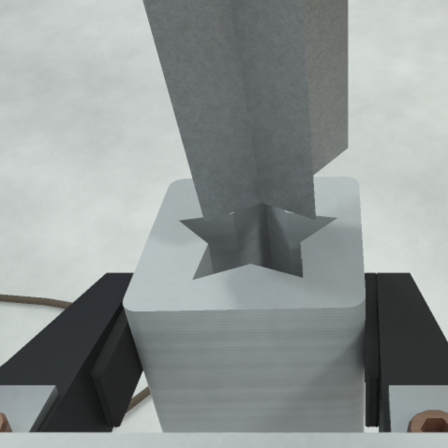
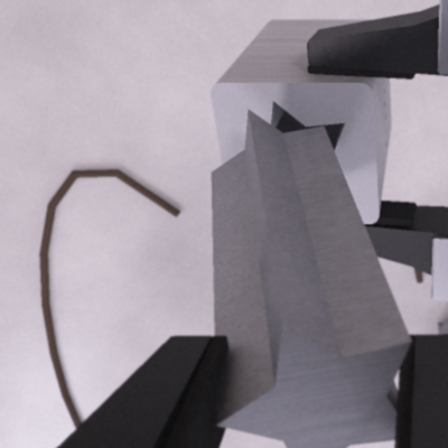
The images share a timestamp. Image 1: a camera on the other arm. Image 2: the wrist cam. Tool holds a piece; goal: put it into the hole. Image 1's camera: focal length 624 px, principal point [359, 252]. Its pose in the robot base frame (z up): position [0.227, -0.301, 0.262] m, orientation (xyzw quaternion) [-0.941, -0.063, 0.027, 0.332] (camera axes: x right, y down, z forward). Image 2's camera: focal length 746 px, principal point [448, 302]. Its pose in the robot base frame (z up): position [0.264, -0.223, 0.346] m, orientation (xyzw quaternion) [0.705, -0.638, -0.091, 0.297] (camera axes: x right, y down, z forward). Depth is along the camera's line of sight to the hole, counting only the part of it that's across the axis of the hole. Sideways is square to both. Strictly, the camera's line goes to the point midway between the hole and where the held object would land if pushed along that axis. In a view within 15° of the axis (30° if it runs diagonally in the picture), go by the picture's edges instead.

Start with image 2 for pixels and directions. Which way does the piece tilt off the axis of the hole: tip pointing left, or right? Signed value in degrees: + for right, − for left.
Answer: -13
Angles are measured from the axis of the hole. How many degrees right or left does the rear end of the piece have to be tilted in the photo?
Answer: 13° left.
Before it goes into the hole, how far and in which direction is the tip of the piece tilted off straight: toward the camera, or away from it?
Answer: 7° away from the camera
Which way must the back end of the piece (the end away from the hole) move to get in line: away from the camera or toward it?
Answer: Away from the camera
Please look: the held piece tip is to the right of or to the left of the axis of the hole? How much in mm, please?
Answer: left, 3.5 mm
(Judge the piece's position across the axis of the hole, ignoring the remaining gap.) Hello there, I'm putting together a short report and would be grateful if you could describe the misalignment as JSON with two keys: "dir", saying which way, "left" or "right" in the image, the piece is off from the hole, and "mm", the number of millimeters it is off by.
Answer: {"dir": "left", "mm": 3.5}
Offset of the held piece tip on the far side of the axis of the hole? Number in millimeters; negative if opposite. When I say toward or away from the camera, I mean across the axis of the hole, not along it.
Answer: -0.5
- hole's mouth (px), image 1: [255, 234]
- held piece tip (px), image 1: [265, 167]
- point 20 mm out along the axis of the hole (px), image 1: [241, 113]
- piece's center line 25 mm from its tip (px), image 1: [242, 11]
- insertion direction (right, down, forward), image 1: [0.00, 0.79, 0.61]
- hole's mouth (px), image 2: [298, 157]
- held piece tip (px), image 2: [276, 166]
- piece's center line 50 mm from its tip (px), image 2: [302, 286]
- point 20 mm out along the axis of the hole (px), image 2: [283, 195]
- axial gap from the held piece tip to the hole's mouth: 10.1 mm
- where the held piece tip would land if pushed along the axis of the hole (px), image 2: [284, 148]
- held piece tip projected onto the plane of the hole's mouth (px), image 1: [271, 223]
